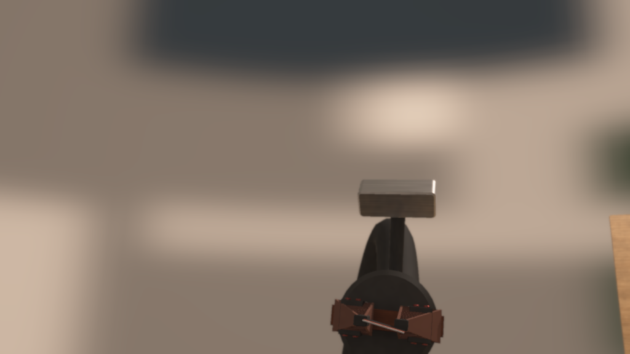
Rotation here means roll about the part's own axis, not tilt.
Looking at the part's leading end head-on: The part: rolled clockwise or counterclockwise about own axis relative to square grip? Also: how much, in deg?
11° clockwise

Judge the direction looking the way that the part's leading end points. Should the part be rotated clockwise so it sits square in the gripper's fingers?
Yes

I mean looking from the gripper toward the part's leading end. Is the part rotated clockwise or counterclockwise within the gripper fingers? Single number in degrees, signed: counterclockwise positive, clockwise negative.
11
